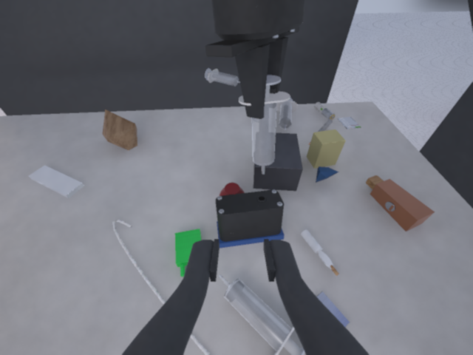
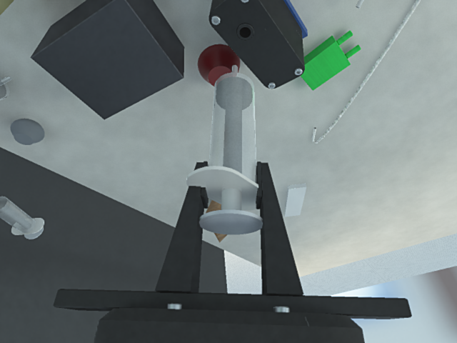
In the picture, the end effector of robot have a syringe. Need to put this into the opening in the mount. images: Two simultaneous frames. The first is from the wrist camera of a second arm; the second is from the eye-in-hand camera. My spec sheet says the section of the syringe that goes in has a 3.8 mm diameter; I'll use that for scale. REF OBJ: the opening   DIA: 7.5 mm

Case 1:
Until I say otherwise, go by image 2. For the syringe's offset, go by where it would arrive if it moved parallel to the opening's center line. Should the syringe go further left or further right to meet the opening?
right

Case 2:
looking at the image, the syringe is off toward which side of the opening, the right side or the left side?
the left side

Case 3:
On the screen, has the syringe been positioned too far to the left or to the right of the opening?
It has been positioned too far to the left.

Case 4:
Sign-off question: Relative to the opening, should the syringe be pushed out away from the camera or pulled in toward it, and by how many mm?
In toward the camera, 1.5 mm

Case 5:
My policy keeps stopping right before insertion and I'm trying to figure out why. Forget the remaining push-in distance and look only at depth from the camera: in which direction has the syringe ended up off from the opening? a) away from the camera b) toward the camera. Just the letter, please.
a

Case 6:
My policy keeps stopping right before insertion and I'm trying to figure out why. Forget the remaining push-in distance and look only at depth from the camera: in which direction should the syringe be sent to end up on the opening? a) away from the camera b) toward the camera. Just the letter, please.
b

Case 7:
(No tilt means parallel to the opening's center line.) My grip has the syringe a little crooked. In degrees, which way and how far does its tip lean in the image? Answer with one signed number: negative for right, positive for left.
3°
